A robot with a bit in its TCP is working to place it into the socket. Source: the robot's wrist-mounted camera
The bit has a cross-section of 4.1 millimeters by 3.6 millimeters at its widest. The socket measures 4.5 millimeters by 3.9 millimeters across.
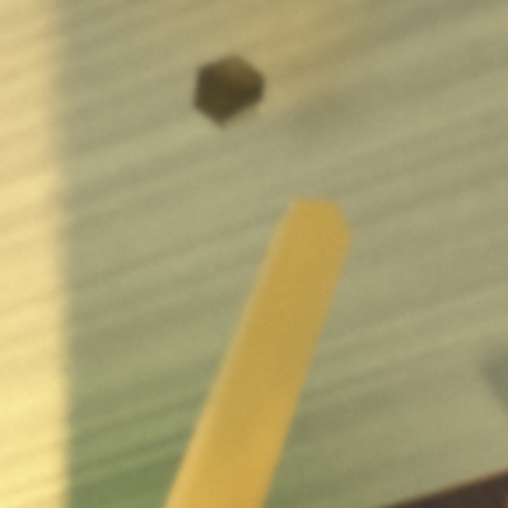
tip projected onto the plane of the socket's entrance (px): (317, 162)
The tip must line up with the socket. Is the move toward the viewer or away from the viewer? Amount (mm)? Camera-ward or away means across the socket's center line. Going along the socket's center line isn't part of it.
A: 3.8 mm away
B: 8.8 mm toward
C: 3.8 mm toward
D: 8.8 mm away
C
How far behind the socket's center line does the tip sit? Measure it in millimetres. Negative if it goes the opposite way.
3.8
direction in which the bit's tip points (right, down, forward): [0.23, -0.64, 0.73]
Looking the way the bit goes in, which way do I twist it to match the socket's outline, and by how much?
Counterclockwise, 23°
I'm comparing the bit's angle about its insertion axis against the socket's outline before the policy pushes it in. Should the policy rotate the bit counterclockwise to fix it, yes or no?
Yes.
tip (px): (315, 229)
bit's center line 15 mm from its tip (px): (264, 368)
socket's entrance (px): (229, 92)
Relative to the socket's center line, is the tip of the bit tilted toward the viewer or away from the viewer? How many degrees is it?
2° toward
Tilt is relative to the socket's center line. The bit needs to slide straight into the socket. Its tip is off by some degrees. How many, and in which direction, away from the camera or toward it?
2 degrees, toward the camera.
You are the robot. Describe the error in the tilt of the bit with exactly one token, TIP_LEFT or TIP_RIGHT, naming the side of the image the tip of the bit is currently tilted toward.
TIP_RIGHT
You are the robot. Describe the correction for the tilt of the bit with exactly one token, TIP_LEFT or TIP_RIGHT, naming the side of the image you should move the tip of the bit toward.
TIP_LEFT
